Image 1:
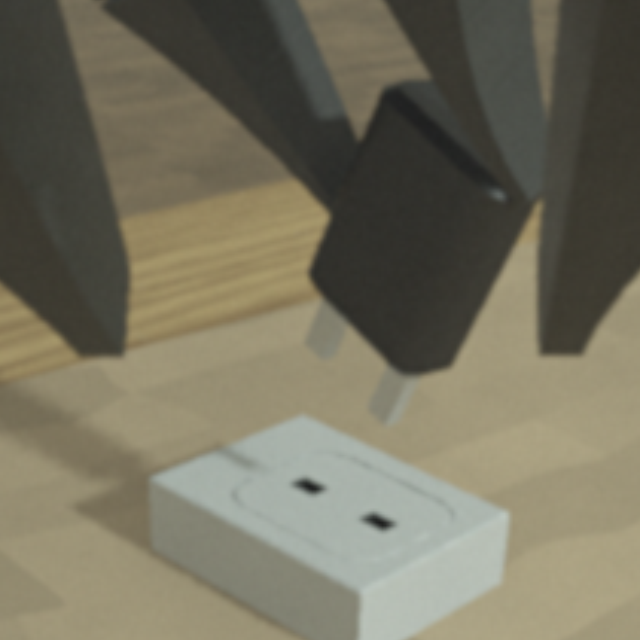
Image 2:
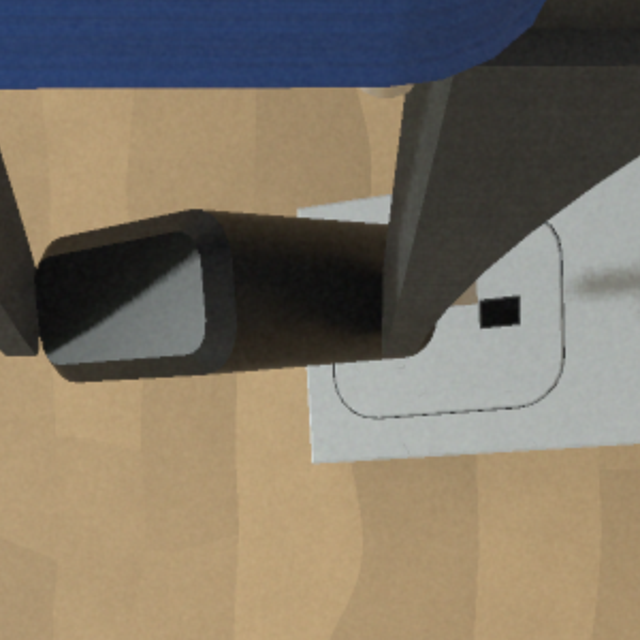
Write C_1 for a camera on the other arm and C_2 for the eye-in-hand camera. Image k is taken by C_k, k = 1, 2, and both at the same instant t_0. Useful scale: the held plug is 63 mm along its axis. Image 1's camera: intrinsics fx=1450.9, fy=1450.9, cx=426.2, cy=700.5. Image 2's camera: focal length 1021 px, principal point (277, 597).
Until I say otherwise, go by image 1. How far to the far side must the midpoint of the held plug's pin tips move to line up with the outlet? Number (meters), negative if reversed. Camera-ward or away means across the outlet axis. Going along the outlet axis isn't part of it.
0.000
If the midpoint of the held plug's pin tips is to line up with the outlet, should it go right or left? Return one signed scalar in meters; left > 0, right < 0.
0.000
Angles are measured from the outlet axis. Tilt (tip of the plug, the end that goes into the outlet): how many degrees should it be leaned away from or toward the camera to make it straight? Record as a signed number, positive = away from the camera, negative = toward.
-11°
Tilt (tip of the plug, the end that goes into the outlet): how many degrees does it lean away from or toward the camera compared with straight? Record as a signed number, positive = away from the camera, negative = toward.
11°
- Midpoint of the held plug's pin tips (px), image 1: (349, 383)
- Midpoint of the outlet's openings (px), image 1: (342, 503)
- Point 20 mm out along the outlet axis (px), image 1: (346, 424)
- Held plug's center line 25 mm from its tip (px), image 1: (392, 290)
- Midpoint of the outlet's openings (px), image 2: (442, 318)
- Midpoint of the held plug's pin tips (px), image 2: (404, 299)
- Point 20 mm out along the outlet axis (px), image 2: (419, 306)
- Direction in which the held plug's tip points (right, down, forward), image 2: [0.66, -0.22, 0.72]
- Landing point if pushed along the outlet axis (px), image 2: (441, 318)
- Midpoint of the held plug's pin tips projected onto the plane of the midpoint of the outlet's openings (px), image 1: (343, 503)
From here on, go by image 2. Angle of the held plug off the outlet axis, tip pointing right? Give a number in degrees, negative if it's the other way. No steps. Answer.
+21
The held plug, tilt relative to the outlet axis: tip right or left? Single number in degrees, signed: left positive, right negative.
-21
